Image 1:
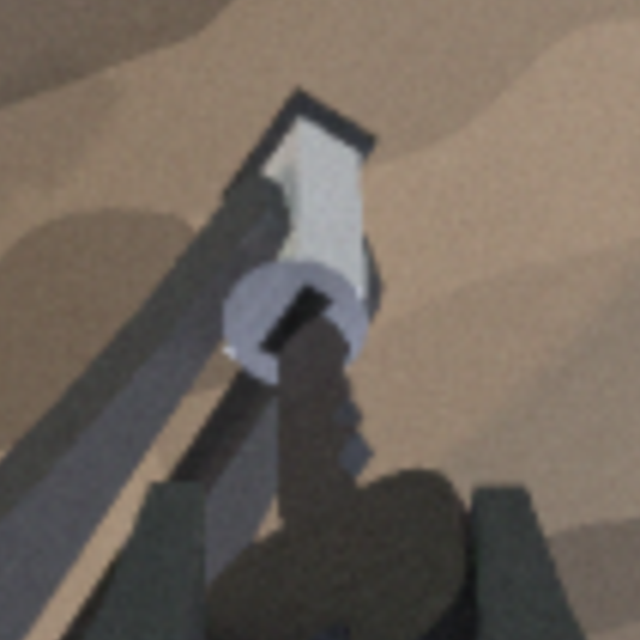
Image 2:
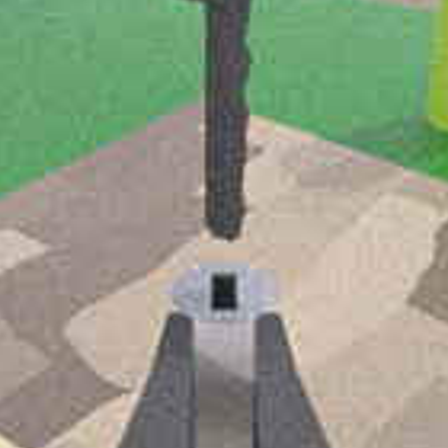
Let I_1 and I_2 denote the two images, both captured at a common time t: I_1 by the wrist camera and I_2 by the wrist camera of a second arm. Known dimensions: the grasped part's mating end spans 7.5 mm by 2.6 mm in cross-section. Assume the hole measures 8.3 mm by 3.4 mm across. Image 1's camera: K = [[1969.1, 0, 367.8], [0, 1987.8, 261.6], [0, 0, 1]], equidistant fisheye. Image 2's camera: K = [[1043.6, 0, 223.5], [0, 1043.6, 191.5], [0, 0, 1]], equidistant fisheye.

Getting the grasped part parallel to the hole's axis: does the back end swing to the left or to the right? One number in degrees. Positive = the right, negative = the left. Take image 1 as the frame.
-1

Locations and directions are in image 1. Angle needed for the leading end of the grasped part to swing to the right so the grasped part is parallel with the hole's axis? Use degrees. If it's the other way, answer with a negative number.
1

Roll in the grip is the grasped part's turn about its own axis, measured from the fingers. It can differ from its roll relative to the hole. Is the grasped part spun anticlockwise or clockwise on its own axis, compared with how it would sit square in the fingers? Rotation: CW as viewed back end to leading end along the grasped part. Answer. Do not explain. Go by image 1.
anticlockwise

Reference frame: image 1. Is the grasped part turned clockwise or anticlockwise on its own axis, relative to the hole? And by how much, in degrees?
26° clockwise

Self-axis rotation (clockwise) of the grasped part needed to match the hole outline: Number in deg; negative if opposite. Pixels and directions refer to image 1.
-26
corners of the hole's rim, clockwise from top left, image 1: [304, 281], [335, 299], [286, 365], [256, 347]
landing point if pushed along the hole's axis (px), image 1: [319, 299]
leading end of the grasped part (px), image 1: [319, 332]
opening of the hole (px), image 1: [295, 323]
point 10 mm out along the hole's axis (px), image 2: [223, 223]
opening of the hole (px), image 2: [223, 292]
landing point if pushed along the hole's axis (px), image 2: [227, 277]
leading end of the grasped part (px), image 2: [227, 236]

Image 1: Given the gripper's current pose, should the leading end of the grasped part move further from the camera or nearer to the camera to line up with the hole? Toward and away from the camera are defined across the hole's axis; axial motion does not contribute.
further

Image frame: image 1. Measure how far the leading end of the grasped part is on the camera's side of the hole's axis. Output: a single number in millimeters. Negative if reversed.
3
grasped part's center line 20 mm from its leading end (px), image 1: [326, 446]
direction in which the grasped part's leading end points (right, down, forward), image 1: [-0.05, -0.43, 0.90]
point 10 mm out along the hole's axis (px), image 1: [294, 377]
